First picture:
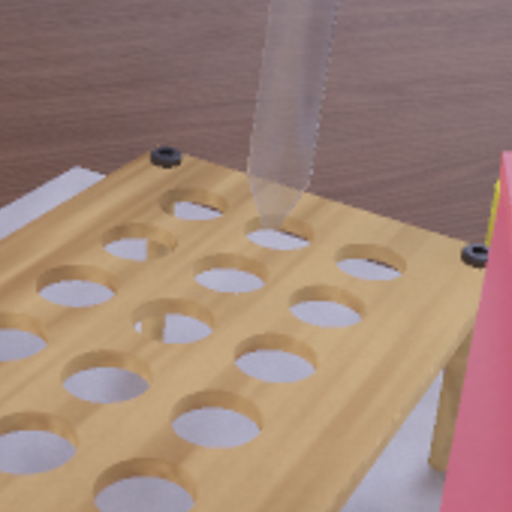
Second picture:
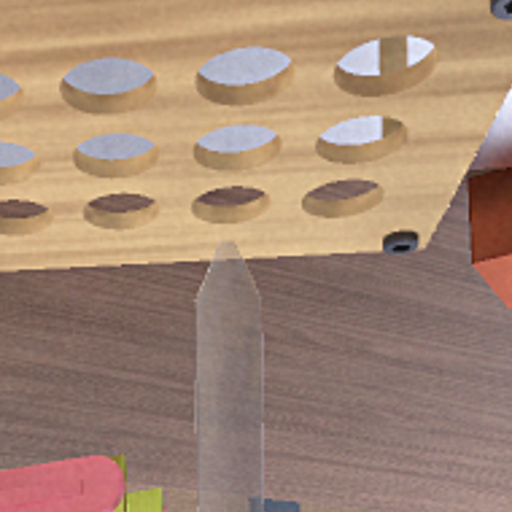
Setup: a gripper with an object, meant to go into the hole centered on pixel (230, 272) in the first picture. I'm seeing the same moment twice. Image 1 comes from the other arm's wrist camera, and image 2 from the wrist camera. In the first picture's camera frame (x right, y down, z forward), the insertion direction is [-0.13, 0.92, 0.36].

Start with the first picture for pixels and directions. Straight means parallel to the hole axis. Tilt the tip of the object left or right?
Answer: Right
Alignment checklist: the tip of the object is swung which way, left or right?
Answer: left
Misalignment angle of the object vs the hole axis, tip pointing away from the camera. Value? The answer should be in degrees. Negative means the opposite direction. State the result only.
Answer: 1
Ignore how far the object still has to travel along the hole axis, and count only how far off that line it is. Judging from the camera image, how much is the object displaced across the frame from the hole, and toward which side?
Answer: 5.8 mm toward the right
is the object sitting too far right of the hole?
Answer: yes
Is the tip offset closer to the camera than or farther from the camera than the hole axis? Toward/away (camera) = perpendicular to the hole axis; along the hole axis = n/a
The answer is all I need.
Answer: Closer
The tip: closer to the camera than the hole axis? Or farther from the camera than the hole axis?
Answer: Closer
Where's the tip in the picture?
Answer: (270, 227)
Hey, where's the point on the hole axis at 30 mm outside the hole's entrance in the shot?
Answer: (247, 108)
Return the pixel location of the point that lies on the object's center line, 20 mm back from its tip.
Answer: (287, 115)
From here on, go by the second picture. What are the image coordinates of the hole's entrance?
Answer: (236, 149)
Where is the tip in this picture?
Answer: (227, 243)
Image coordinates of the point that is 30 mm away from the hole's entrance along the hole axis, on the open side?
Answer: (241, 345)
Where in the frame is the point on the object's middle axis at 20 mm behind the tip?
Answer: (228, 371)
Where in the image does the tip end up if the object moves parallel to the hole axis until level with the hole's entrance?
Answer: (225, 173)
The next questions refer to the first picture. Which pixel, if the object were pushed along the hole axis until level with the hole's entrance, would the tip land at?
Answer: (263, 288)
